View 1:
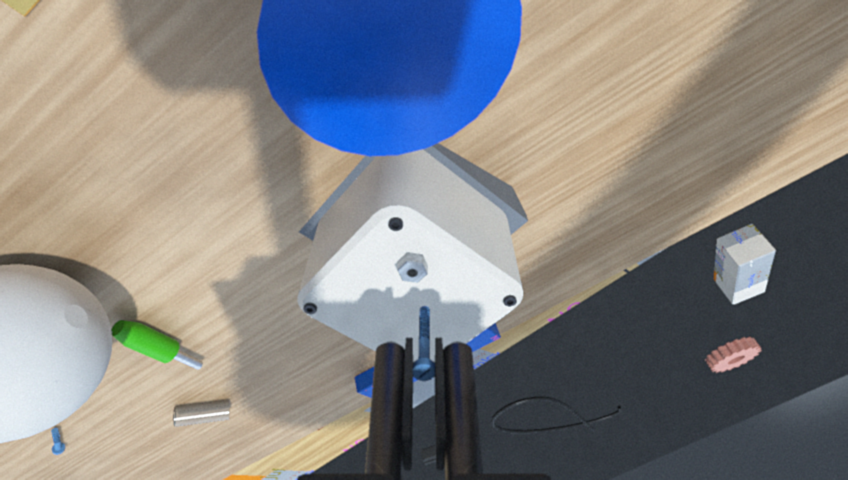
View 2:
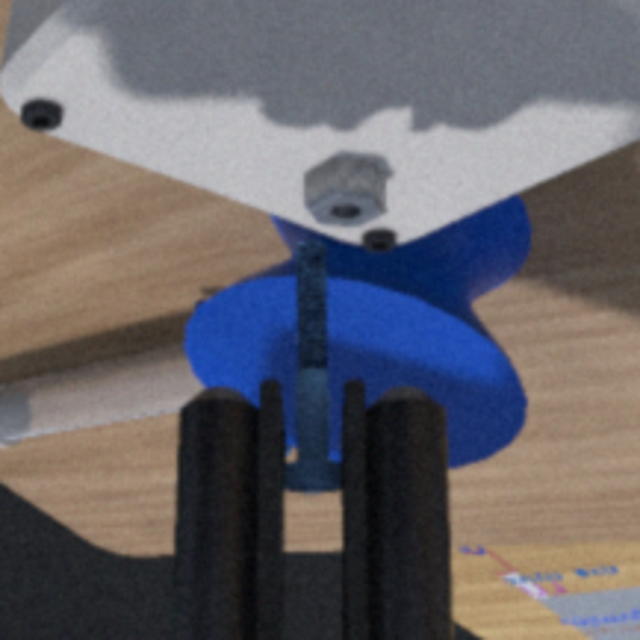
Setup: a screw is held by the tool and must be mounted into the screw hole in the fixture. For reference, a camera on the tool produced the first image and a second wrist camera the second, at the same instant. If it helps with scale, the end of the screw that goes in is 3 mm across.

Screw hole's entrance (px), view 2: [345, 211]
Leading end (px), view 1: [424, 309]
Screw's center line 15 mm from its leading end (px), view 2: [312, 398]
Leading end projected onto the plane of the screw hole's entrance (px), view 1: [424, 291]
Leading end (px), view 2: [311, 245]
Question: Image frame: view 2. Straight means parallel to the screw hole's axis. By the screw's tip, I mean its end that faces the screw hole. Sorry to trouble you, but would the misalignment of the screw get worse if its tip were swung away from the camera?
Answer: No
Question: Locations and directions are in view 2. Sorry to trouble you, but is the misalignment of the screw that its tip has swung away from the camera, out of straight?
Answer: No
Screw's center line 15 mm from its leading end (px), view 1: [424, 348]
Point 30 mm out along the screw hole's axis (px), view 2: [348, 492]
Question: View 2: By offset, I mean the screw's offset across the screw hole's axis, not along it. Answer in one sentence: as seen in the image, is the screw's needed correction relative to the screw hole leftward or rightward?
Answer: Its needed correction is rightward.
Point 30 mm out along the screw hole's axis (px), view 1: [409, 358]
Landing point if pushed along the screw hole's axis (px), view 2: [311, 179]
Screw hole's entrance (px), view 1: [412, 273]
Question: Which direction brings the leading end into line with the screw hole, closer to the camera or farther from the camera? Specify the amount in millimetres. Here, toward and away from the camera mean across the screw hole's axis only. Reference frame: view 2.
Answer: 6.9 mm farther
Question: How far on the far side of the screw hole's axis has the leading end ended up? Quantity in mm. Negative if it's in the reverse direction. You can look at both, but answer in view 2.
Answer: -6.9
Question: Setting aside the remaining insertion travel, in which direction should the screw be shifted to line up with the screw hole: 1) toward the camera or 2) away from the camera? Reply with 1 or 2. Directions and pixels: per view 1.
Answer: 1
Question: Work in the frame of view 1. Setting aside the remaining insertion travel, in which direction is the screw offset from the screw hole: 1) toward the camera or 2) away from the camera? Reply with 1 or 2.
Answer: 2
